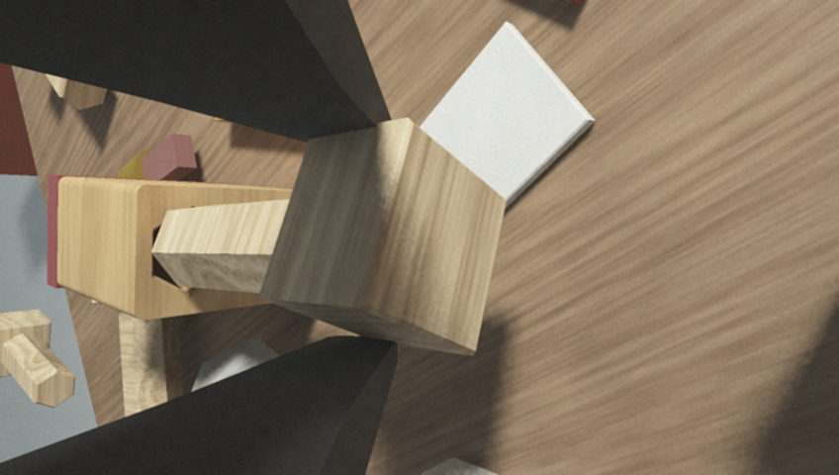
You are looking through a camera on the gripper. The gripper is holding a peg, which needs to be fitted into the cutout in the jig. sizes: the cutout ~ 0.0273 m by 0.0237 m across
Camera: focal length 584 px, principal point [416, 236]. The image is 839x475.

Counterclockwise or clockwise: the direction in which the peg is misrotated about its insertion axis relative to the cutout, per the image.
clockwise

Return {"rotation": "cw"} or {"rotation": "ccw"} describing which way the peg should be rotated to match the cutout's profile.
{"rotation": "ccw"}

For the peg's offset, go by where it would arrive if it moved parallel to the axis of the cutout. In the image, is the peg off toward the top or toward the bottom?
Top

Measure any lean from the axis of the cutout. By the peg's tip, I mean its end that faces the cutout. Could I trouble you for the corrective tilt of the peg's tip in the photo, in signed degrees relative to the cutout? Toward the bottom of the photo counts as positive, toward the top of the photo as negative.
-6°

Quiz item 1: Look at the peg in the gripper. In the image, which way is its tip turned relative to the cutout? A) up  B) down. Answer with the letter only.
B

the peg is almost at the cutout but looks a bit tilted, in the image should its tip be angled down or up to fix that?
its tip should be angled up.

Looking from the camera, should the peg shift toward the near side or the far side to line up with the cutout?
Far side

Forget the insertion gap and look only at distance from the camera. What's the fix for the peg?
Move it away from the camera.

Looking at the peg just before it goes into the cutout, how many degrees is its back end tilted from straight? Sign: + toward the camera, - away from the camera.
+2°

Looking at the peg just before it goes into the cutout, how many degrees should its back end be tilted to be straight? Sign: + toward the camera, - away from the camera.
-2°

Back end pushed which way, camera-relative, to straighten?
Away from the camera.
